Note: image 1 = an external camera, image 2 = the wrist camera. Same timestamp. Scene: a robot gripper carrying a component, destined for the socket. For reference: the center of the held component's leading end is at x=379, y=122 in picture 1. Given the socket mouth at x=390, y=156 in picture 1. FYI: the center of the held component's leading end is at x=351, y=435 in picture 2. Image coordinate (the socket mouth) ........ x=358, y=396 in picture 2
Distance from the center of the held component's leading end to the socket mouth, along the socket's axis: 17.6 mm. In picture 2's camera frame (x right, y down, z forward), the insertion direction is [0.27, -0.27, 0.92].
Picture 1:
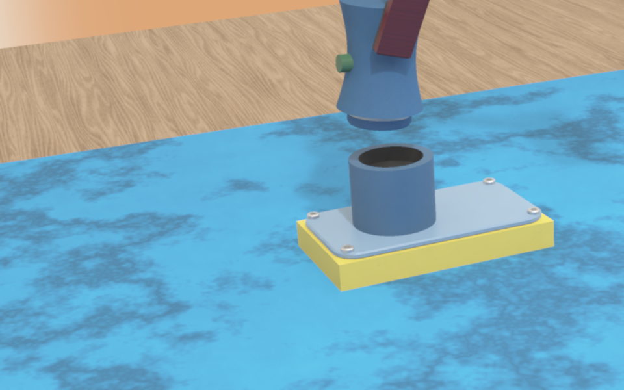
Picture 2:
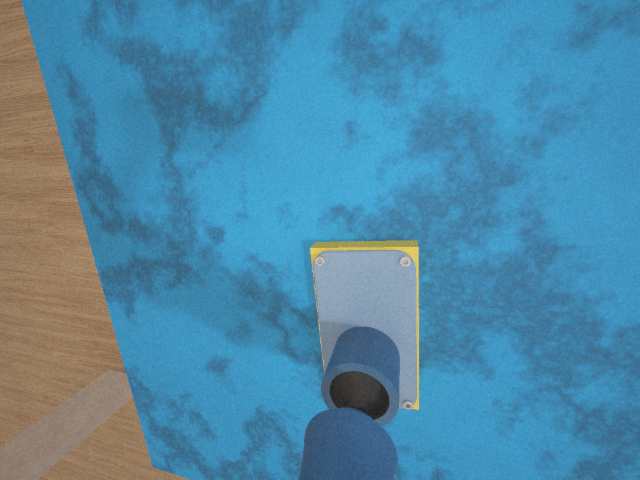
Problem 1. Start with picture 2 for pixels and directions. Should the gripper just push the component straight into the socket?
Not yet. Swing the component's rear end 5 degrees to the far side, pivoting on its leading end. Move the component 4.6 mm to the near side. Then slide it straight in.

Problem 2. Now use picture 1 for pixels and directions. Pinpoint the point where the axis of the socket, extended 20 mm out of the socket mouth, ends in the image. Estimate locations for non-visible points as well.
x=388, y=116

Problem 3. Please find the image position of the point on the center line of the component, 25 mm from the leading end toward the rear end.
x=381, y=69

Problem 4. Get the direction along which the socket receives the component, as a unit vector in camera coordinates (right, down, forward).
[0.07, 0.94, 0.35]

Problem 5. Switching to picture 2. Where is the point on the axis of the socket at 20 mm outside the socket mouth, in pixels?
x=351, y=432

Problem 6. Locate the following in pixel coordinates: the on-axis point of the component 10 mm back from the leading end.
x=347, y=455

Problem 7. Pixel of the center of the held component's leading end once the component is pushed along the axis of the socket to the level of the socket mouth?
x=357, y=403

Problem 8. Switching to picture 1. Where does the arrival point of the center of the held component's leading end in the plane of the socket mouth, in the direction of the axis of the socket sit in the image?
x=381, y=157

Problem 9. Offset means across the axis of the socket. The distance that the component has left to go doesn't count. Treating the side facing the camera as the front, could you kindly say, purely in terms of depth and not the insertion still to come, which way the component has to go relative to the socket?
Toward the back

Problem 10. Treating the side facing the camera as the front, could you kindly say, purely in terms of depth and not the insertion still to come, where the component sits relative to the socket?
In front of it
